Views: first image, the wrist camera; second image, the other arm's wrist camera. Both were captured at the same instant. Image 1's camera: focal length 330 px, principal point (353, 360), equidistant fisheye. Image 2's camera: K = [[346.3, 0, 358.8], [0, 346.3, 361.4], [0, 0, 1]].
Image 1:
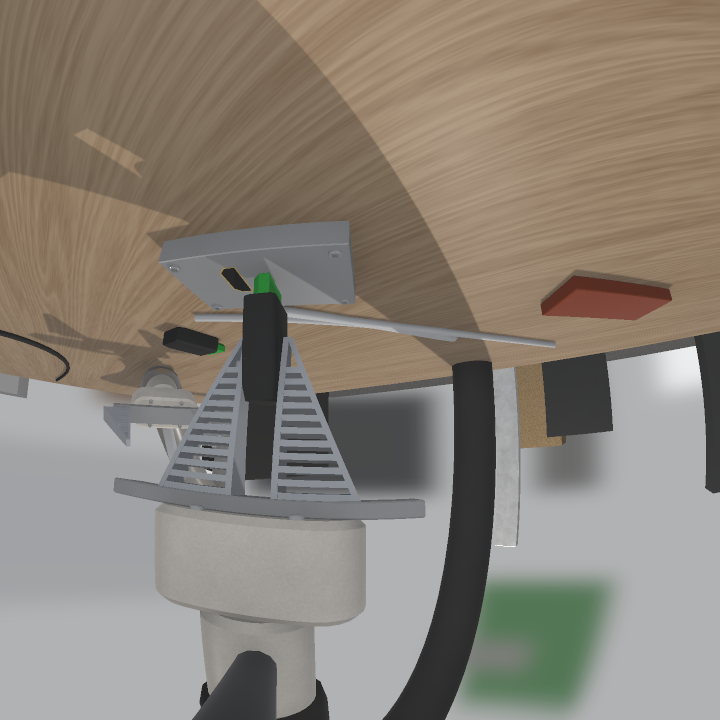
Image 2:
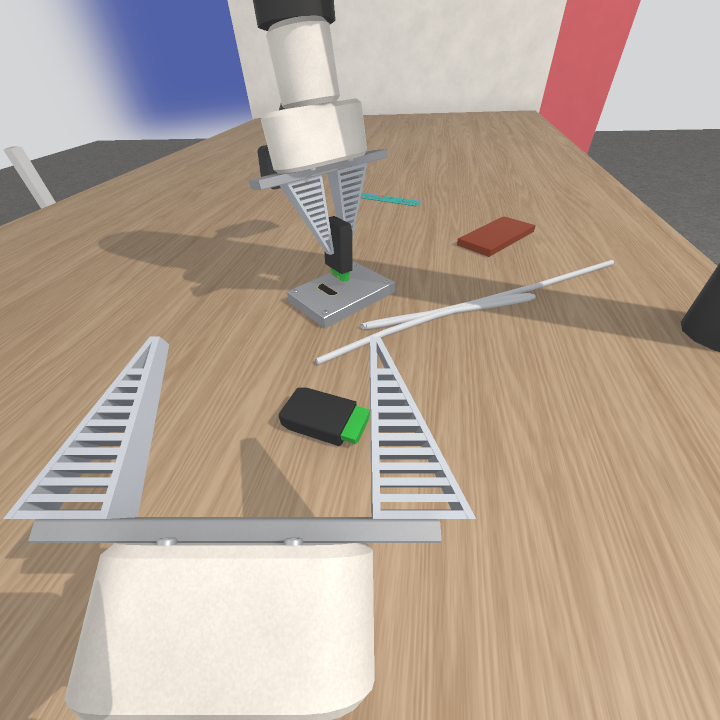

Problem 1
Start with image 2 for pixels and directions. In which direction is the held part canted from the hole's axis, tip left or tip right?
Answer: left

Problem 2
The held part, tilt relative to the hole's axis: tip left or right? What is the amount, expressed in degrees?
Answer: left, 4°

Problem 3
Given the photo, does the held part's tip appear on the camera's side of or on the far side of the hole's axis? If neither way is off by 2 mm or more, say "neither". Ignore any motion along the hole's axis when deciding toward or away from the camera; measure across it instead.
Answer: far side

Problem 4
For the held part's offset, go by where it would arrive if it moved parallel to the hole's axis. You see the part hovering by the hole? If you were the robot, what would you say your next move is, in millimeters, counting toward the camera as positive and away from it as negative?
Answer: +12 mm
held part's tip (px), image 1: (267, 285)
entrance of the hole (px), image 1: (235, 280)
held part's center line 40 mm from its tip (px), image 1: (267, 377)
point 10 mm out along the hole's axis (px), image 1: (233, 300)
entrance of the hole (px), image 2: (326, 289)
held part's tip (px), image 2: (338, 276)
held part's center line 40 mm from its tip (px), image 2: (337, 233)
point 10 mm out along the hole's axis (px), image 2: (325, 279)
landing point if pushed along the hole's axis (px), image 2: (339, 281)
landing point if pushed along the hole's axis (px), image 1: (268, 274)

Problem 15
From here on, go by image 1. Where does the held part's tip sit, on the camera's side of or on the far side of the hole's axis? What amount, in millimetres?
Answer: camera's side, 10 mm

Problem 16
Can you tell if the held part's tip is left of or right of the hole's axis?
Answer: right

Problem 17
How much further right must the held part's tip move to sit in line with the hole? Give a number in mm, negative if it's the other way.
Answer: -14
